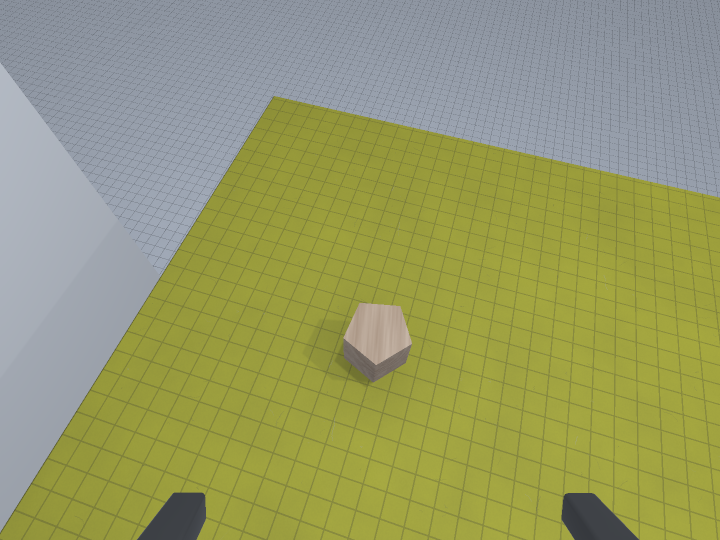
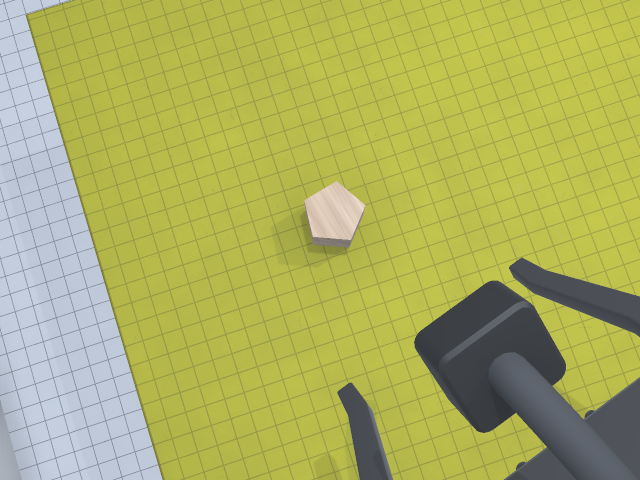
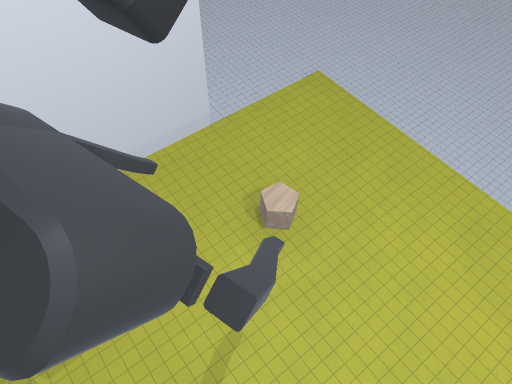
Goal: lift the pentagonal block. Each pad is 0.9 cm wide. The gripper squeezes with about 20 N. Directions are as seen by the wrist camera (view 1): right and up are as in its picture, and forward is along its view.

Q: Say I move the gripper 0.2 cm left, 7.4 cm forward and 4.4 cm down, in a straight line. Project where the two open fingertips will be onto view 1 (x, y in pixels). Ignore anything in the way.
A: (260, 515) and (482, 515)

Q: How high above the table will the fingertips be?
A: 4.4 cm

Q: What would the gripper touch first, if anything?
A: Nothing
